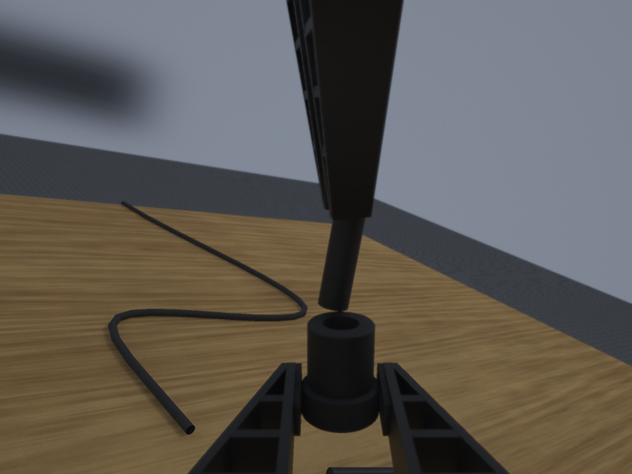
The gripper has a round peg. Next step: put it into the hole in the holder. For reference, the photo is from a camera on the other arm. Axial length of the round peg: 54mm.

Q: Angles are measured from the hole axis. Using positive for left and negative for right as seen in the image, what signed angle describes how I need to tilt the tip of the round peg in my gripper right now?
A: -10°
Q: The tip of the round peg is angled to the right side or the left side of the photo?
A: It is angled to the left side.
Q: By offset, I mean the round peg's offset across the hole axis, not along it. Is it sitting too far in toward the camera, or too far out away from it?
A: Too far out away from it
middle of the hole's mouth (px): [341, 323]
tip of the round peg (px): [332, 305]
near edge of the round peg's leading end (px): [332, 310]
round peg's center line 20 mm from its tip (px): [346, 231]
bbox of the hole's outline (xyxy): [322, 316, 359, 330]
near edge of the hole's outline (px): [341, 330]
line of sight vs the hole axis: 68°
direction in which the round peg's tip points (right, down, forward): [-0.17, 0.96, 0.21]
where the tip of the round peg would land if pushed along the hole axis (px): [332, 308]
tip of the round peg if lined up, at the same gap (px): [341, 319]
